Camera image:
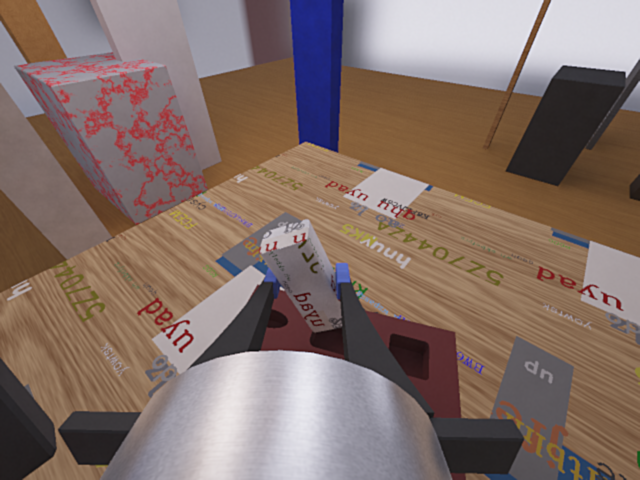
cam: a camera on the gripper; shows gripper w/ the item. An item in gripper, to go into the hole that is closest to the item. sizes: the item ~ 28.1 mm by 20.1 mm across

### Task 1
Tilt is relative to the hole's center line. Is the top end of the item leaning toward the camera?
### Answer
No
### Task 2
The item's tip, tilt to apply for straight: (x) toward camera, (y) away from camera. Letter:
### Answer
y
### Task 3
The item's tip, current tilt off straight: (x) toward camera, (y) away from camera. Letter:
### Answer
x
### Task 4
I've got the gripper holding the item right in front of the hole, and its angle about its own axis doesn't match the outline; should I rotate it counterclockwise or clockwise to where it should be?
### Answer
Rotate it 15° clockwise.
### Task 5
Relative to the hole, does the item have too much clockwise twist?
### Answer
No.
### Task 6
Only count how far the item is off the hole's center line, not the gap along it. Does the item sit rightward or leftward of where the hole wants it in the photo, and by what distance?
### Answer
Leftward, 2 mm
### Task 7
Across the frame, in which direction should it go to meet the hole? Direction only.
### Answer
right
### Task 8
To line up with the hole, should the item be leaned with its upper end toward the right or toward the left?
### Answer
Its upper end should be leaned toward the right.
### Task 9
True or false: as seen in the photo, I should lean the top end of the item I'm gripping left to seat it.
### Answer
False
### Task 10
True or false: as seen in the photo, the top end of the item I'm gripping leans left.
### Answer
True
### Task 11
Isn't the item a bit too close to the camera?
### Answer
No
